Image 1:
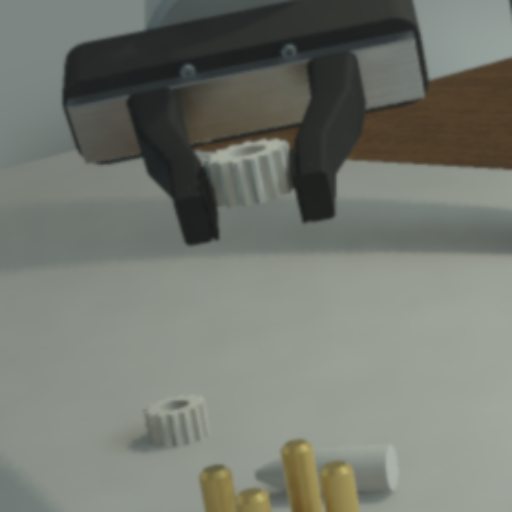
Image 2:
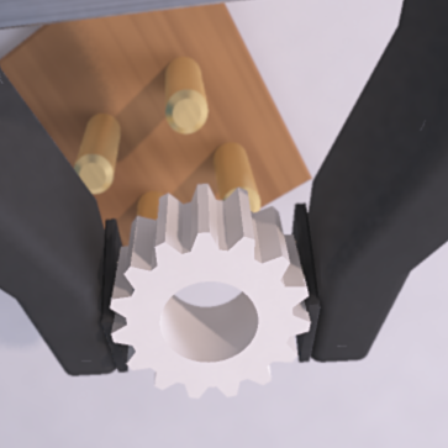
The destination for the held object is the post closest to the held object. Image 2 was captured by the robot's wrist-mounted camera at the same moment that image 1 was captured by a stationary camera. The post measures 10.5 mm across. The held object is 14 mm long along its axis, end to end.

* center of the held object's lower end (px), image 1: (255, 194)
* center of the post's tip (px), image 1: (295, 443)
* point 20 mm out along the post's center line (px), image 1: (285, 384)
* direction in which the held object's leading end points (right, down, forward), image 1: [0.20, 0.94, 0.26]
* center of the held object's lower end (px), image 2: (207, 269)
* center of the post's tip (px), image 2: (186, 113)
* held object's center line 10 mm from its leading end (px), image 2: (208, 307)
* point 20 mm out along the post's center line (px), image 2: (189, 138)
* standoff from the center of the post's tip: 82.2 mm
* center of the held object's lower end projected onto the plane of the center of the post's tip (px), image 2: (189, 115)
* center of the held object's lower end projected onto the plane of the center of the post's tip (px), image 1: (297, 443)
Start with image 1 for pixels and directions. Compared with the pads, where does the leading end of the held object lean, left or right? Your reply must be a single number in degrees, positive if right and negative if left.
0
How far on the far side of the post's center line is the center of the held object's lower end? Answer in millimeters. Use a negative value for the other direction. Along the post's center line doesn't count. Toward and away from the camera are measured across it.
-0.5
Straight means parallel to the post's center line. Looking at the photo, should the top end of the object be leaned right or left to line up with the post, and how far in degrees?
Right, 3°
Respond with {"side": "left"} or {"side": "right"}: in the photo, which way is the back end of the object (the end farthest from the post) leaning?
{"side": "left"}
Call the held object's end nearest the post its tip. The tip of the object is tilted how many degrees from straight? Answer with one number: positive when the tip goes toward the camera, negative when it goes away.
-3°
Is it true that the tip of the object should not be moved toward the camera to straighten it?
No
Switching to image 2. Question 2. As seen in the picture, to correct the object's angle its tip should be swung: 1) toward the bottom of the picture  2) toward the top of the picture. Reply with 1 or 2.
1
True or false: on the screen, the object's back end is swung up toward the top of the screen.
False
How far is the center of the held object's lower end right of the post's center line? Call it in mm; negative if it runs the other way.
+0.8
